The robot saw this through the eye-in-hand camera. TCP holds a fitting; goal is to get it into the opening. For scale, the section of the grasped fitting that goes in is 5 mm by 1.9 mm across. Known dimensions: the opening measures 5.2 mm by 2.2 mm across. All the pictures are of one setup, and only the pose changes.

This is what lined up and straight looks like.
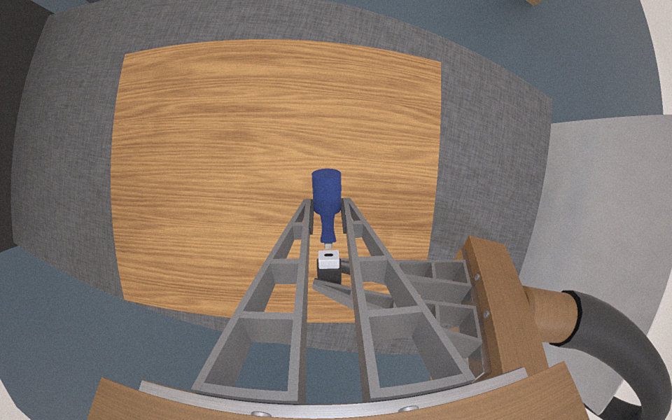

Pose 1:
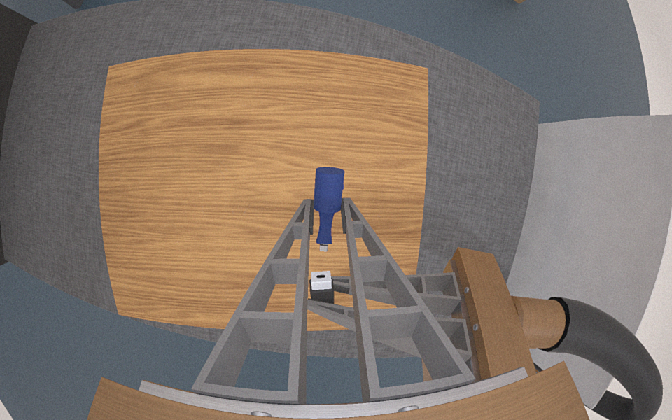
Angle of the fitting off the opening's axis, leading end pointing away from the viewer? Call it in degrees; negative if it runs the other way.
-7.1
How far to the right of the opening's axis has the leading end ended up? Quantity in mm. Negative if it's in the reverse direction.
2.4
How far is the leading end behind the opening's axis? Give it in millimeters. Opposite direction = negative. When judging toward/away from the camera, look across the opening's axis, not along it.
2.8
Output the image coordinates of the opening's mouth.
(321, 276)
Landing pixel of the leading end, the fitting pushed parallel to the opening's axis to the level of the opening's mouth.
(324, 273)
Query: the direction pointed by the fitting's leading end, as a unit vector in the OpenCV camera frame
[-0.09, 0.90, 0.44]

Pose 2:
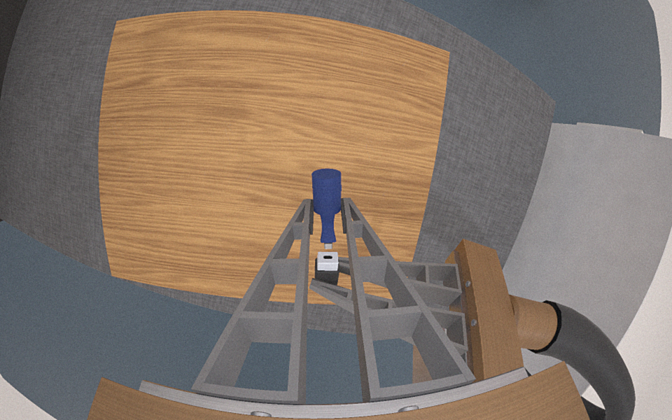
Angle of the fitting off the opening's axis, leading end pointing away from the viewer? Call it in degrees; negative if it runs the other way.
-6.7
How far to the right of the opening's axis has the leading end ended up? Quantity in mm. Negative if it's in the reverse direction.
-0.2
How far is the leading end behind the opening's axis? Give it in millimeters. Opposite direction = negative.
1.8
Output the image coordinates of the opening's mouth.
(327, 257)
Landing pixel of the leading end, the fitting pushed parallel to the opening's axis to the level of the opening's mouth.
(327, 255)
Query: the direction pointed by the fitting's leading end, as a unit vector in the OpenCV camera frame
[0.01, 0.83, 0.55]

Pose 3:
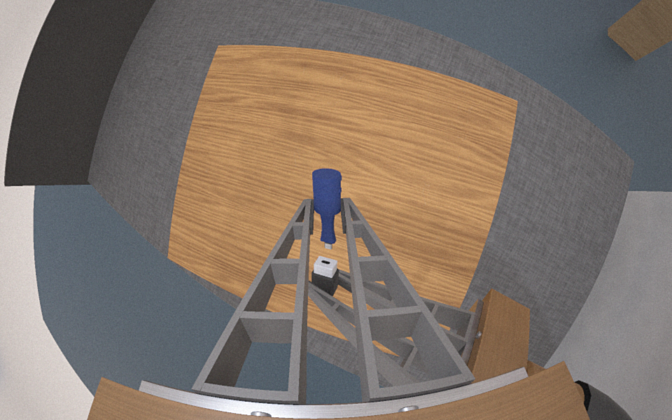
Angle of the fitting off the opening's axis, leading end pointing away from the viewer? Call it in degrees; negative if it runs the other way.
4.1
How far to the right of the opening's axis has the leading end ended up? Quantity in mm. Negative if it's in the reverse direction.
1.4
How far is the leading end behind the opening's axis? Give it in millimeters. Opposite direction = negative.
0.9
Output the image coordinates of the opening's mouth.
(325, 262)
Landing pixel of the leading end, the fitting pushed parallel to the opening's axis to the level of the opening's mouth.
(327, 261)
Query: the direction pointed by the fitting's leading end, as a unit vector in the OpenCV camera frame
[0.01, 0.83, 0.55]

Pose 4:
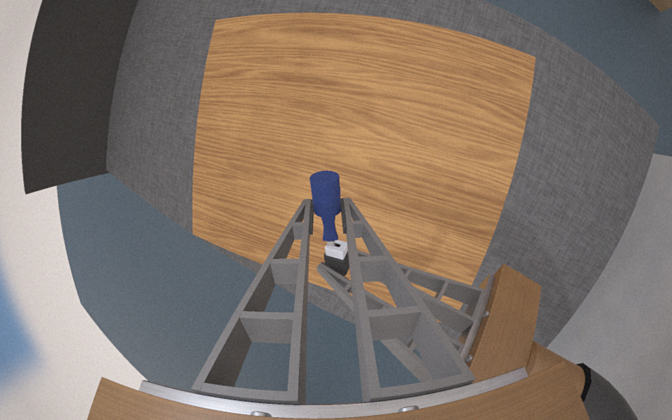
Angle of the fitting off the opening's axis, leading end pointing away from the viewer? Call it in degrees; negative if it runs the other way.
0.0
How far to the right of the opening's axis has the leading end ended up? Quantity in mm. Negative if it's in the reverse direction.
-3.2
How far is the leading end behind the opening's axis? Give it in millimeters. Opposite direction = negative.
-5.0
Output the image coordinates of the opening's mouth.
(336, 244)
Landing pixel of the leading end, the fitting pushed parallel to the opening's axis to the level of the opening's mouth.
(331, 251)
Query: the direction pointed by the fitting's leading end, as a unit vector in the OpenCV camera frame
[0.06, 0.76, 0.64]

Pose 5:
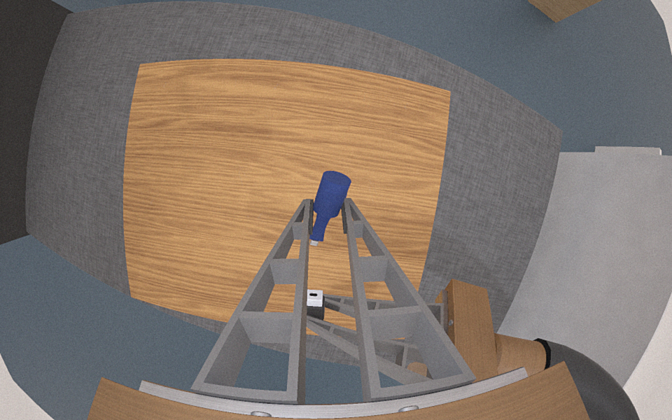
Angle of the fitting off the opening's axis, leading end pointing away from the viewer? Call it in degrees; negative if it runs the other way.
6.1
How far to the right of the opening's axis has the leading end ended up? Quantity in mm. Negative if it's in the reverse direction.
1.2
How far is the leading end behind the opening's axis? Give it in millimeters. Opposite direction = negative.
6.2
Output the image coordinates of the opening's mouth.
(313, 294)
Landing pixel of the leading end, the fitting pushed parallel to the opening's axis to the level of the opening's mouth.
(314, 287)
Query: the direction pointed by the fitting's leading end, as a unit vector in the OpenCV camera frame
[-0.29, 0.75, 0.59]

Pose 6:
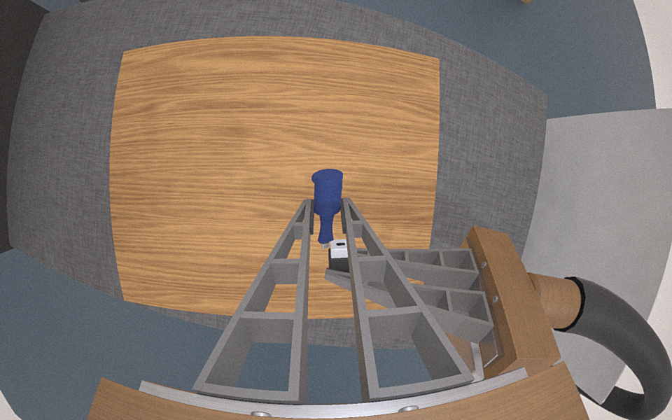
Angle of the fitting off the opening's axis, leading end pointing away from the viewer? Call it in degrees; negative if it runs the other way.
1.3
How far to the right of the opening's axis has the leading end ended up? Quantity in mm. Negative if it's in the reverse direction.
-9.3
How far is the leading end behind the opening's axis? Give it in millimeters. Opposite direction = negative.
-4.1
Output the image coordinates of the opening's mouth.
(340, 244)
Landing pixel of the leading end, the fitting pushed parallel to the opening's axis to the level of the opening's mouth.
(325, 248)
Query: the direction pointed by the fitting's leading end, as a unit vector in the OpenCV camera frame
[-0.06, 0.82, 0.57]
